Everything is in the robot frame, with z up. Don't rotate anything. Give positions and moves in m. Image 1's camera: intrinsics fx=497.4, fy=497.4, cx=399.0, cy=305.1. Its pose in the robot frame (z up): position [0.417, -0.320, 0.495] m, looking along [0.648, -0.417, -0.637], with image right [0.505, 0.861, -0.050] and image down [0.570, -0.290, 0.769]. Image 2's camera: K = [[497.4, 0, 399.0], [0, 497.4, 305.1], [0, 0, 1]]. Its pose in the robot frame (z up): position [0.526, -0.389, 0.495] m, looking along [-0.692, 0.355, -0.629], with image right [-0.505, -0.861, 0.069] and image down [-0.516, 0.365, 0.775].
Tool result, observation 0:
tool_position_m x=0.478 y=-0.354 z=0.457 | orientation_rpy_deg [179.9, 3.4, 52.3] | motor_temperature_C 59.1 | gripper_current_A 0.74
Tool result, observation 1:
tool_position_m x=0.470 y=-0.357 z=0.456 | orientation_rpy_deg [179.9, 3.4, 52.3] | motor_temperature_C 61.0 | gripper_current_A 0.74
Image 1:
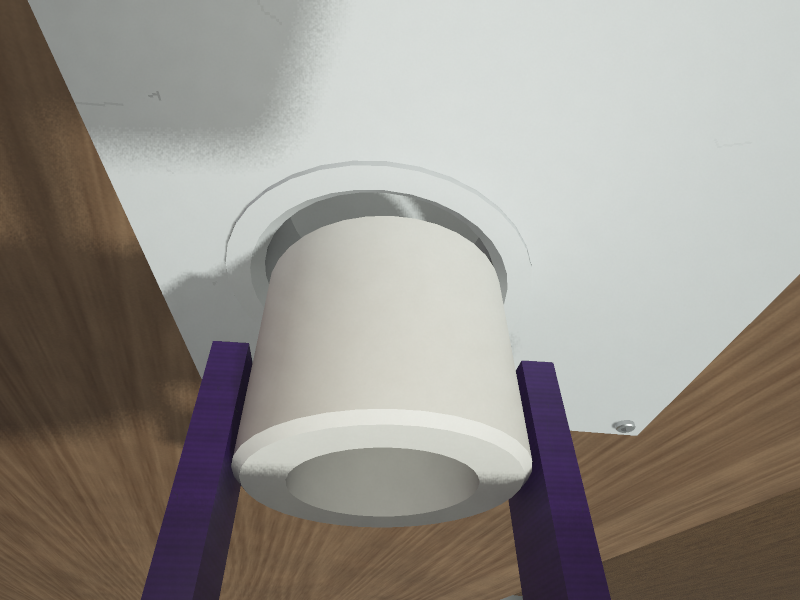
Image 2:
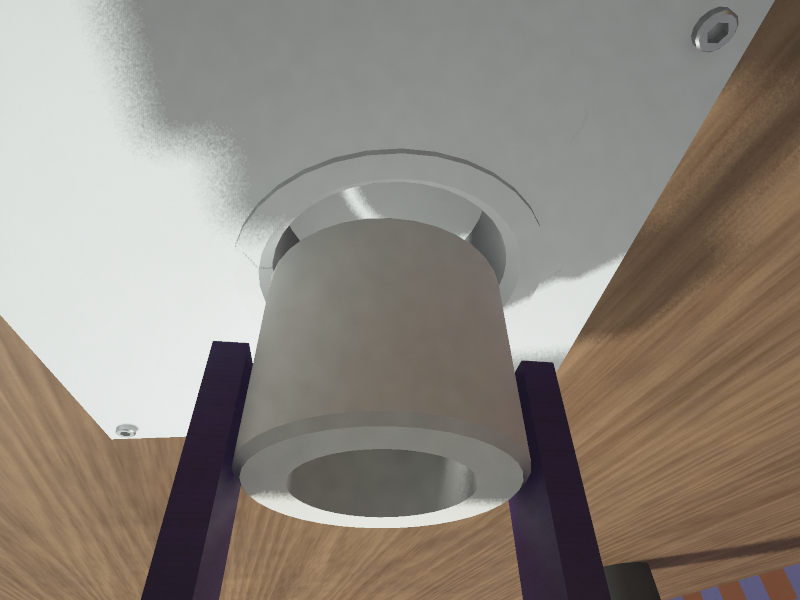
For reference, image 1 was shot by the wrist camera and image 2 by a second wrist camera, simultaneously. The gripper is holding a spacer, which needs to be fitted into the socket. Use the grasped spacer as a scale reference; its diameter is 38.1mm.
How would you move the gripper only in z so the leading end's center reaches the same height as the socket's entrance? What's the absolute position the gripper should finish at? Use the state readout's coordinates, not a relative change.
x=0.470 y=-0.357 z=0.453
